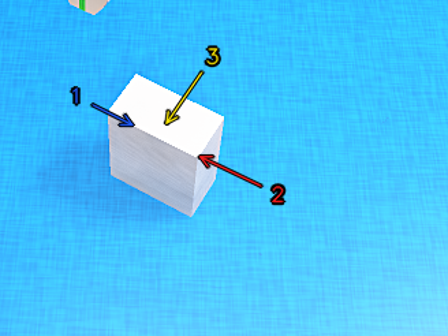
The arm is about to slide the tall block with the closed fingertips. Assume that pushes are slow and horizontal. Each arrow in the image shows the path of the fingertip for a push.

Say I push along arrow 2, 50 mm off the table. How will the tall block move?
It slides along with almost no turn.
